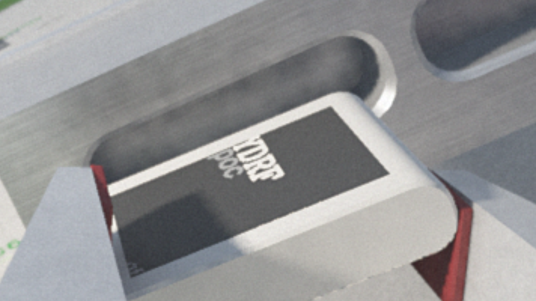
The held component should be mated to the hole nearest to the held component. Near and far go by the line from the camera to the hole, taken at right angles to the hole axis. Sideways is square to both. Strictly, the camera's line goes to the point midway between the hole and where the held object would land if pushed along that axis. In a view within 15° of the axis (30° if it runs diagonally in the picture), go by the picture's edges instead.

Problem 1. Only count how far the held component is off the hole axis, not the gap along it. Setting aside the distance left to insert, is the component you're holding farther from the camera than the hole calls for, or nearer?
Farther
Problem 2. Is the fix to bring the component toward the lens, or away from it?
Toward the lens, 2.8 mm.
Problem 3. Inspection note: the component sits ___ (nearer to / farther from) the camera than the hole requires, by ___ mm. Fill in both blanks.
Farther from, 2.8 mm
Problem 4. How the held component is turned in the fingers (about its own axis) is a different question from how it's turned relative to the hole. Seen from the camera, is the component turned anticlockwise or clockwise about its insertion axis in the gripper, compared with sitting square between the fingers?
Anticlockwise
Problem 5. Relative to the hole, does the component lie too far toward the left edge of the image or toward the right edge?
It lies too far toward the left edge.
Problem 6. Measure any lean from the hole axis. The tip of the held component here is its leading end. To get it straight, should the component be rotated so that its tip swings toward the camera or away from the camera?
Away from the camera
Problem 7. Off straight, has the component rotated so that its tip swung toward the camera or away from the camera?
Toward the camera
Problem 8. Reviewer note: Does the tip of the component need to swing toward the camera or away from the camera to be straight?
The tip needs to swing 5° away from the camera.
